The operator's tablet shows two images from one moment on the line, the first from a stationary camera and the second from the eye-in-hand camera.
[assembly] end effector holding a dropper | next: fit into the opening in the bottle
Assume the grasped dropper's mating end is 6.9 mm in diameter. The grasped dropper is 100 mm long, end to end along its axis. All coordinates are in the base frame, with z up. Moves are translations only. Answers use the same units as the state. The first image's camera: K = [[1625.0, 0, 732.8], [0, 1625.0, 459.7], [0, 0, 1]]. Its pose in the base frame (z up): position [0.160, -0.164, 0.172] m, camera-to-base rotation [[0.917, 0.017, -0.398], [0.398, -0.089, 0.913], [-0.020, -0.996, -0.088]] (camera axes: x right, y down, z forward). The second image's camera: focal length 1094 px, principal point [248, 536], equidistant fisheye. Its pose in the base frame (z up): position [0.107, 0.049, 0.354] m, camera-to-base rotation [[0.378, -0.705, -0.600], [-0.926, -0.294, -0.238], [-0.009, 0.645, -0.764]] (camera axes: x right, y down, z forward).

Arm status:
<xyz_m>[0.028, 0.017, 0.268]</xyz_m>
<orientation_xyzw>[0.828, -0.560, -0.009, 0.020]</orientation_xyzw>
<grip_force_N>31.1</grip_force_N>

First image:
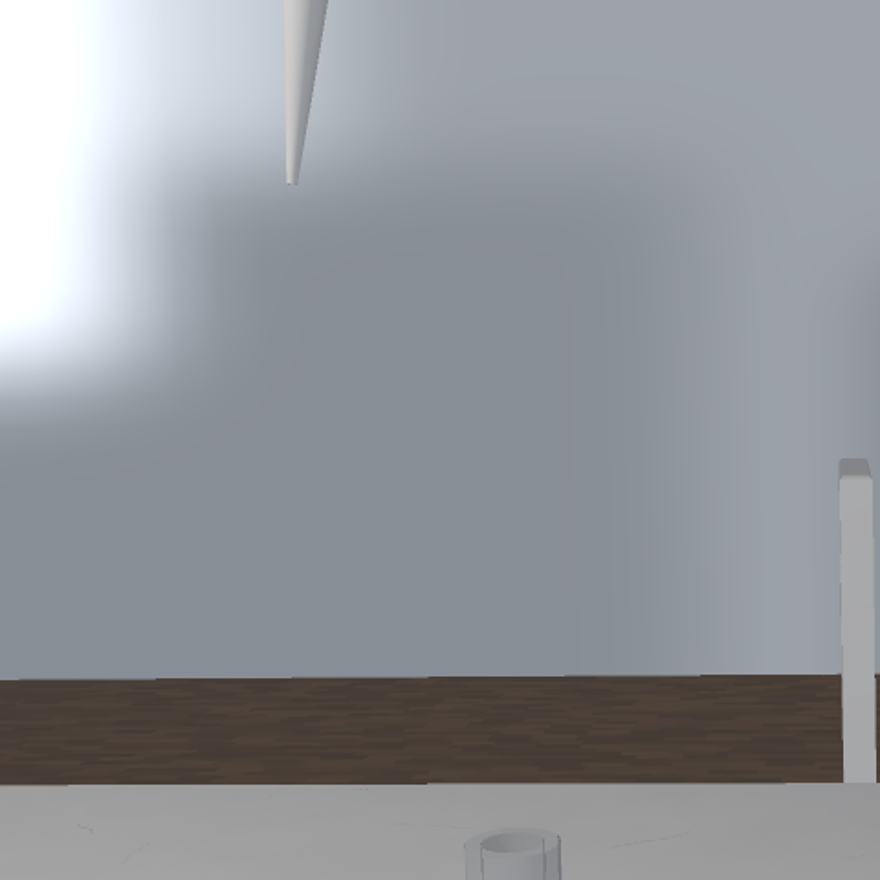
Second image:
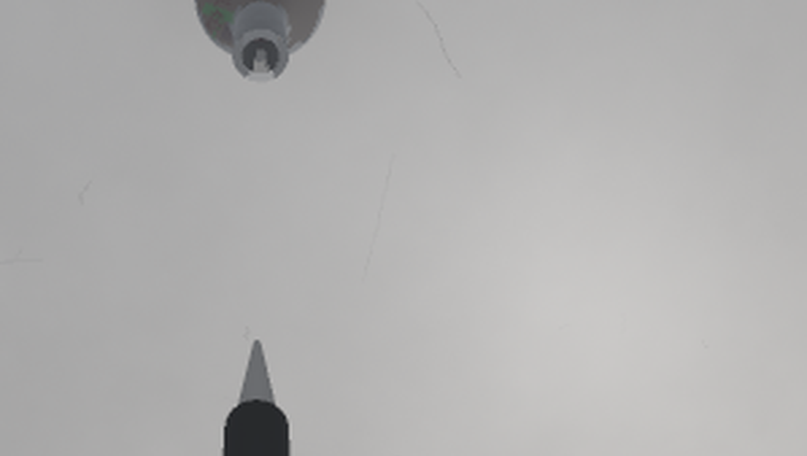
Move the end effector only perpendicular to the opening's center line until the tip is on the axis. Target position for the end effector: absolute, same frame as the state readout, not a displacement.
[0.053, 0.027, 0.268]

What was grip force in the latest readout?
31.1 N

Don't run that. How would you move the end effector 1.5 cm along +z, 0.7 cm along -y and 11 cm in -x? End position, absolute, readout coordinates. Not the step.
[-0.082, 0.010, 0.283]
